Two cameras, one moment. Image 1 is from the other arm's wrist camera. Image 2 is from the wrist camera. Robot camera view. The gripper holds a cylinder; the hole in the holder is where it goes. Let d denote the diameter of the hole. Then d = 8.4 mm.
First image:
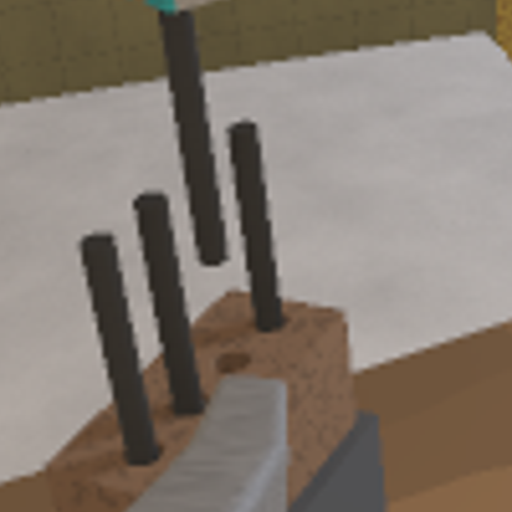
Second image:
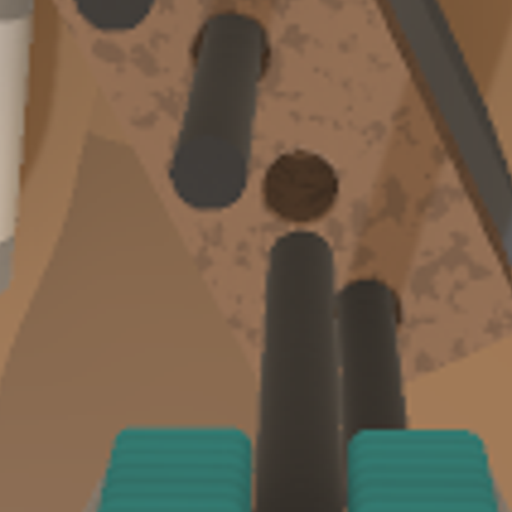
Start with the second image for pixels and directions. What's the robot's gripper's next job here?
It's lined up and straight, so guide it straight in.
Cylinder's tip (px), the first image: (213, 258)
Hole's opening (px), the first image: (230, 361)
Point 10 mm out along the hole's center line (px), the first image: (224, 322)
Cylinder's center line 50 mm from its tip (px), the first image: (178, 29)
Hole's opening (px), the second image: (300, 187)
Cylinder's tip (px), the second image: (301, 261)
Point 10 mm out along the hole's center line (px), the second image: (300, 213)
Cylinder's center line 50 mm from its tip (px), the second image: (299, 479)
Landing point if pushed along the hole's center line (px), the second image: (302, 187)
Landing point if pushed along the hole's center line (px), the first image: (230, 360)
